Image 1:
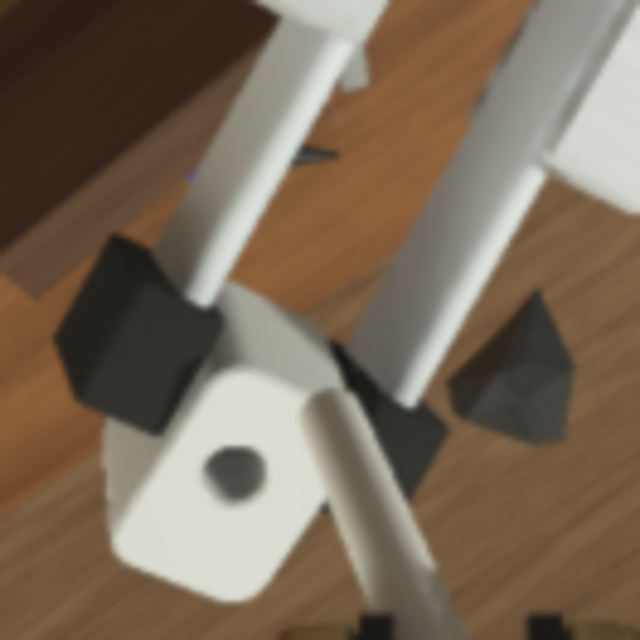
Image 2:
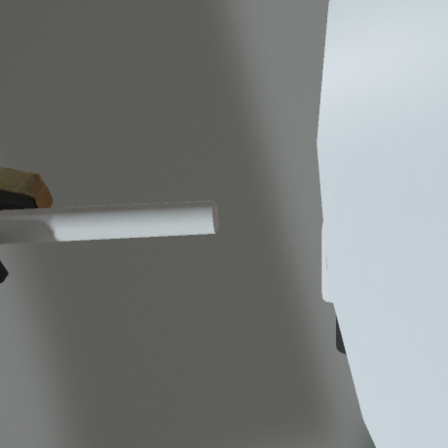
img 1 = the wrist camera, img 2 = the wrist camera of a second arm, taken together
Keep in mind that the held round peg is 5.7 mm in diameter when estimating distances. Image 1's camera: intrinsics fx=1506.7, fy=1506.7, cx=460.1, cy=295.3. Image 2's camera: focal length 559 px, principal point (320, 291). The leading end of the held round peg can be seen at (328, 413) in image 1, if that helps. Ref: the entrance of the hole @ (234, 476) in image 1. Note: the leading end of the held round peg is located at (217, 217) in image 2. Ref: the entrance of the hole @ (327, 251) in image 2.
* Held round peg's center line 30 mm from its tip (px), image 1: (416, 618)
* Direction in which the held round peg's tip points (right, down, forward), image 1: [-0.29, -0.44, 0.85]
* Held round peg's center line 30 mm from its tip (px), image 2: (39, 225)
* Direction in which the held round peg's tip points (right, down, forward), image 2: [0.99, -0.06, 0.08]
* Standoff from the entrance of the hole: 0.021 m
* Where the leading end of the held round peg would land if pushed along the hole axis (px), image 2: (338, 218)
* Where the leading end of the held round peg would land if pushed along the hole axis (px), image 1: (293, 313)
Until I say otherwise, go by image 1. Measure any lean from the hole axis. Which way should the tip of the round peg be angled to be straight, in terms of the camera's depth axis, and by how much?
Away from the camera, 2°
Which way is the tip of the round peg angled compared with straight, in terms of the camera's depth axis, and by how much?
Toward the camera, 2°
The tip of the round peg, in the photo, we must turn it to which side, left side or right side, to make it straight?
right
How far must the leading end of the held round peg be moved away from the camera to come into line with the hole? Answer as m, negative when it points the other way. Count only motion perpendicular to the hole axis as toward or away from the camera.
0.017
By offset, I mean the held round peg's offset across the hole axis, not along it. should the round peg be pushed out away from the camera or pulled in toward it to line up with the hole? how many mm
pushed out away from the camera, 17 mm
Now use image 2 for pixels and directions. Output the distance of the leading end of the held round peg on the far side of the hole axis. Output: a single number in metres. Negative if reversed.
-0.019
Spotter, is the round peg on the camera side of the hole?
Yes
